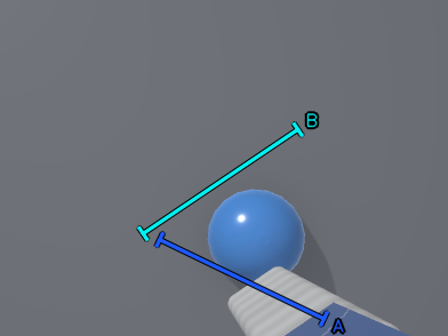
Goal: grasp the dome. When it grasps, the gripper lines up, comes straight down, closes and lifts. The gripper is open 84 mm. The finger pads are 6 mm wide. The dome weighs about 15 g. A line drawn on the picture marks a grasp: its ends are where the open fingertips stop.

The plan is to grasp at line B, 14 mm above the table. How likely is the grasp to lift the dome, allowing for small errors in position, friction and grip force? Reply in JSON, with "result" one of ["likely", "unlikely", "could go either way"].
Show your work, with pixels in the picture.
Open fingertips: (143, 233) and (297, 129)
Way in: clear.
Between the pads: nothing. They close 11 mm to the side of it.
Answer: {"result": "unlikely"}
